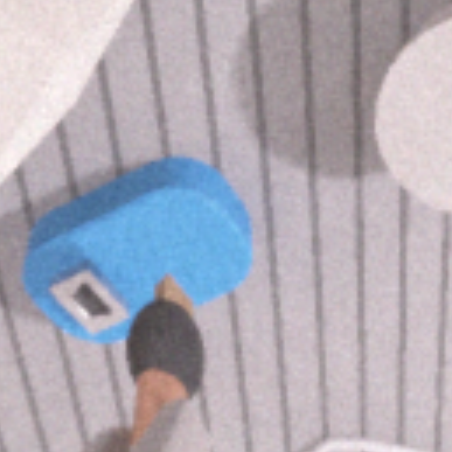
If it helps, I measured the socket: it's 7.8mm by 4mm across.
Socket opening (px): (90, 303)
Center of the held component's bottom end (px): (172, 292)
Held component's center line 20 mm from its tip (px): (164, 375)
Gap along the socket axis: 11 mm
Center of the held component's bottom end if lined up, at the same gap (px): (84, 343)
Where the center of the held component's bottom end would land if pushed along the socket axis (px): (174, 252)
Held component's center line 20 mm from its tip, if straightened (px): (167, 374)
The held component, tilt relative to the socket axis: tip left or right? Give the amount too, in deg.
Right, 1°
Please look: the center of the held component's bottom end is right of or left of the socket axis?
Right
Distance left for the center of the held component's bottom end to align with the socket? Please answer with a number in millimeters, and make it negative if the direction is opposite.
13
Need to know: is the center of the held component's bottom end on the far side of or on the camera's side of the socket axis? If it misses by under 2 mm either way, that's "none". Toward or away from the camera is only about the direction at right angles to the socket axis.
Camera's side
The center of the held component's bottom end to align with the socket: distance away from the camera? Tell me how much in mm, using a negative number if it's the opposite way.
13
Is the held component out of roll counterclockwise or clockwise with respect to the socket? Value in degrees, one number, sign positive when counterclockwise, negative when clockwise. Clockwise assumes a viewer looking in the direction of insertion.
0
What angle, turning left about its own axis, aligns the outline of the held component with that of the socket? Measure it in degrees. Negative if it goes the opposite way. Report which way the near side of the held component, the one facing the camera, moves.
0
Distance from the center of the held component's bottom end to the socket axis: 18 mm
